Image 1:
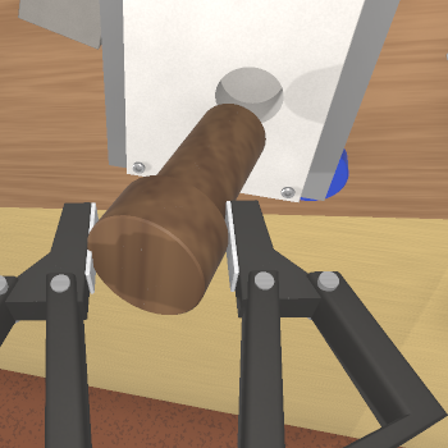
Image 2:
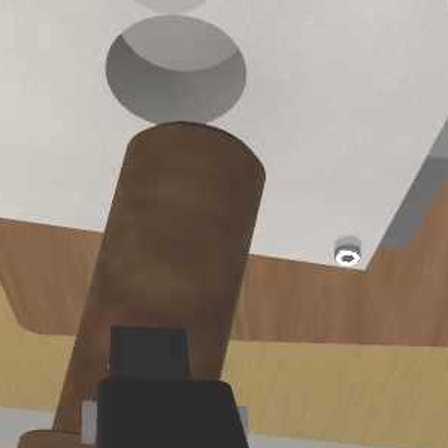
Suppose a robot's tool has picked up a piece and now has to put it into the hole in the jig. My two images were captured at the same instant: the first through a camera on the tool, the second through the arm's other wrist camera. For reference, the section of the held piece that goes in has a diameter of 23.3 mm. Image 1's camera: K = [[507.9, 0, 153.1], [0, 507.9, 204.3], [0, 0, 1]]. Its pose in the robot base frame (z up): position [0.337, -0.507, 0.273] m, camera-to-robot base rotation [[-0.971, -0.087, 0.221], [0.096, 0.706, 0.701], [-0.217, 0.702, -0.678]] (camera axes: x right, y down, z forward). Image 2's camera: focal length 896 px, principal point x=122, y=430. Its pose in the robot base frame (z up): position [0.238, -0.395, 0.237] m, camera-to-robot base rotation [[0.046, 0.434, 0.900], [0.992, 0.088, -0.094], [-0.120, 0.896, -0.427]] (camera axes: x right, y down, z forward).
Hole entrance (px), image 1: x=248, y=97
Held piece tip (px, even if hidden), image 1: x=233, y=132
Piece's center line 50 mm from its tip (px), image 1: x=176, y=219
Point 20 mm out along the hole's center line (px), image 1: x=243, y=131
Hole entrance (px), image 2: x=175, y=75
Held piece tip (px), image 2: x=197, y=156
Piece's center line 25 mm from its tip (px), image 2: x=163, y=295
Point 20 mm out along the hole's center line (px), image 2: x=163, y=167
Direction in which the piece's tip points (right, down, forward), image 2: [0.24, -0.95, 0.22]
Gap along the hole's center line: 14.0 mm
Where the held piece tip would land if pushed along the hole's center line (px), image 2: x=204, y=93
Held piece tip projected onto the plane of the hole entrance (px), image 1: x=238, y=108

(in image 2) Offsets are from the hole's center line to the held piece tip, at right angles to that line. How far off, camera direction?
3.3 mm too far from the camera.

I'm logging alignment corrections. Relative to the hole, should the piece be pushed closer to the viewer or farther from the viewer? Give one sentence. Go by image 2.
It should be pushed closer to the viewer.

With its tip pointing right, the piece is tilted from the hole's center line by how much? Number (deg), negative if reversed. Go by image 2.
+7

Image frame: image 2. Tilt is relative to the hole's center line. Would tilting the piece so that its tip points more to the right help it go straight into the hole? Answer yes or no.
no

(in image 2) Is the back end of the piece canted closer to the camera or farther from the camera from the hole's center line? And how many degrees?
Farther, 13 degrees

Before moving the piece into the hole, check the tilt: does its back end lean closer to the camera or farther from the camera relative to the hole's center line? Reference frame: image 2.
Farther

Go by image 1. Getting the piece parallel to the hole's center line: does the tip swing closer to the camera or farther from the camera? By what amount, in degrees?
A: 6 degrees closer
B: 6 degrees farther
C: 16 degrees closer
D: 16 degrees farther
A

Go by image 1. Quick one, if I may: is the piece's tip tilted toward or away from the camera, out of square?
Away
